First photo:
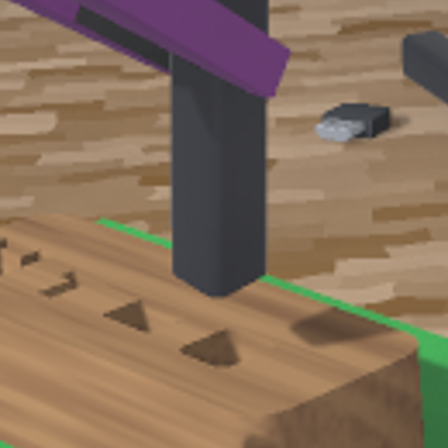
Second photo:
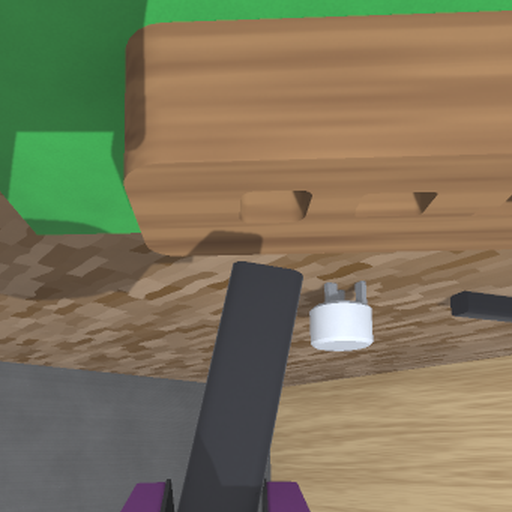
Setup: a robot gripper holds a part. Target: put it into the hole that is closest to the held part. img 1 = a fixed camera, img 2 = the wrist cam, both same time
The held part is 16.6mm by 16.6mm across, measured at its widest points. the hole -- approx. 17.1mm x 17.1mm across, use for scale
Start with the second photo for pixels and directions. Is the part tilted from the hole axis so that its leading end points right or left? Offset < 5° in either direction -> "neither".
Right
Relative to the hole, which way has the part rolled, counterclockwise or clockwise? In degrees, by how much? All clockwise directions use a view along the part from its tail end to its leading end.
Counterclockwise, 3°
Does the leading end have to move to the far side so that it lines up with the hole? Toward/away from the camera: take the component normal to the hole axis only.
Yes
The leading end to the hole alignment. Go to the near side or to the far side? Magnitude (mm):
Far side, 3 mm
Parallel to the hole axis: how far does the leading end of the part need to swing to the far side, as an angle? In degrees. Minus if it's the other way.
-7
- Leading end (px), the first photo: [219, 271]
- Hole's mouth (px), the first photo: [227, 347]
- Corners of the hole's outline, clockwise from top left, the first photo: [173, 350], [231, 326], [281, 345], [222, 369]
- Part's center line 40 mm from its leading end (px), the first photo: [219, 115]
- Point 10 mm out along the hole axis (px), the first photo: [223, 305]
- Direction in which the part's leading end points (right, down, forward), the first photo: [-0.04, 0.89, 0.45]
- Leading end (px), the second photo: [266, 280]
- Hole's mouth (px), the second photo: [274, 207]
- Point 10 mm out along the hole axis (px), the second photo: [275, 246]
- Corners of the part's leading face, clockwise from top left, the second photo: [232, 259], [305, 271], [297, 300], [233, 288]
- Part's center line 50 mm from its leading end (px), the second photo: [223, 488]
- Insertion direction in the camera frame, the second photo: [-0.01, -0.99, 0.14]
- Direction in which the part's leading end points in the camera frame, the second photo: [0.22, -0.95, 0.22]
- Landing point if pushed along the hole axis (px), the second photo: [264, 203]
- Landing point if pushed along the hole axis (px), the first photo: [225, 354]
